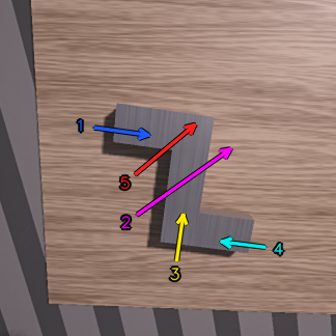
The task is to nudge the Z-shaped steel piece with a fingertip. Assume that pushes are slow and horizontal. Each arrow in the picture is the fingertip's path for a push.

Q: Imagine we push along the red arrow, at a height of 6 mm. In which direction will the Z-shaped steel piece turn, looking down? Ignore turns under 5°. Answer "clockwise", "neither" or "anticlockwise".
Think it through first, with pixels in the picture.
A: The push goes from [136, 173] to [194, 125].
In the picture, it goes mostly right.
The center of mass is at [185, 180].
The push's line passes above the center of mass.
Pushing right, above the center of mass, turns it clockwise.
Answer: clockwise
